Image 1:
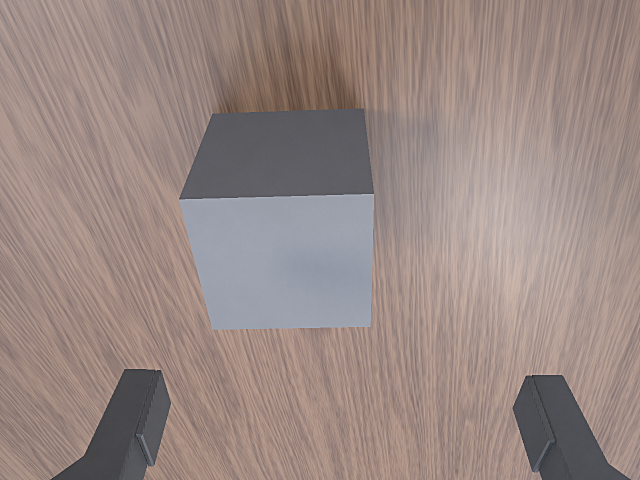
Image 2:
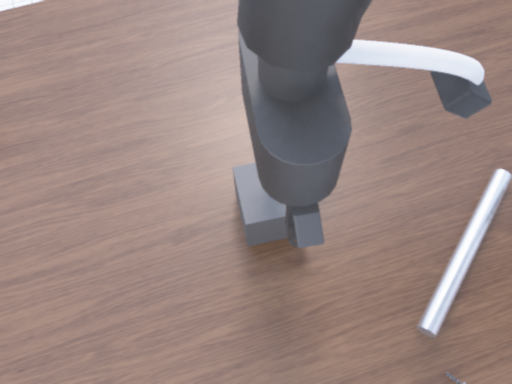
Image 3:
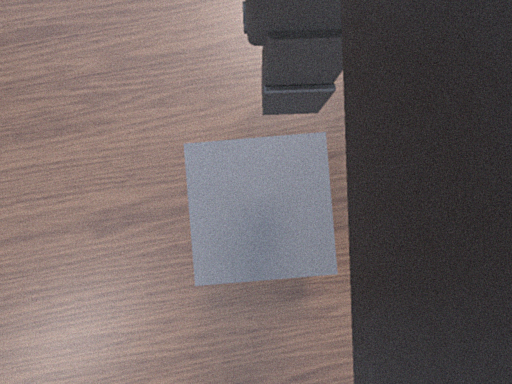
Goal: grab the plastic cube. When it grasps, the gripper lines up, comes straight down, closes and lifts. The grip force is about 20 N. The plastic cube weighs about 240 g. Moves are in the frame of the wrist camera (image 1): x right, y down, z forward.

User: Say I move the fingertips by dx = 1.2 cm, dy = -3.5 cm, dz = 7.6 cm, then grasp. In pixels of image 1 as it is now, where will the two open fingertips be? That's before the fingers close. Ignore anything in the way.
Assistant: (249, 252) and (478, 255)

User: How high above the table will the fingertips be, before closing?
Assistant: 4.0 cm

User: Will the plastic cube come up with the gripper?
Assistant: No.
